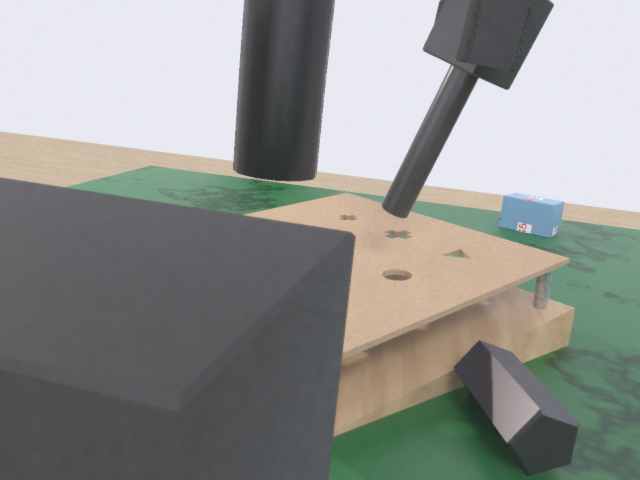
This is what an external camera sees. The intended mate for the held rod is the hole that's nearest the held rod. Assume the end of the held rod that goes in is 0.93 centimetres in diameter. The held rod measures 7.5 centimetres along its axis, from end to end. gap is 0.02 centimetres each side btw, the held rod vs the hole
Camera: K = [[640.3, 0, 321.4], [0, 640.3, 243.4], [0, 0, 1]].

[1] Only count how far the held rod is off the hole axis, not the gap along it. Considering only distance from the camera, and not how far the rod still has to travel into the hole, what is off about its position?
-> It is too far from the camera
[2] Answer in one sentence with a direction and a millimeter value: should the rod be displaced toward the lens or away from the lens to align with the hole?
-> It should be displaced 7.3 mm toward the lens.
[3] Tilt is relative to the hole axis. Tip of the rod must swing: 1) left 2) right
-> 2
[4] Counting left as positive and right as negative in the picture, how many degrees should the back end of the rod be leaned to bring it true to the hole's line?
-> 23°
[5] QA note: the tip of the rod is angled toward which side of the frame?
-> Left
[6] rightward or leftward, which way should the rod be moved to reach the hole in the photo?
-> rightward
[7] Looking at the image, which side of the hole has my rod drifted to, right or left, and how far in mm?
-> Left, 2.0 mm
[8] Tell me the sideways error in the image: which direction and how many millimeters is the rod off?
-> Left, 2.0 mm
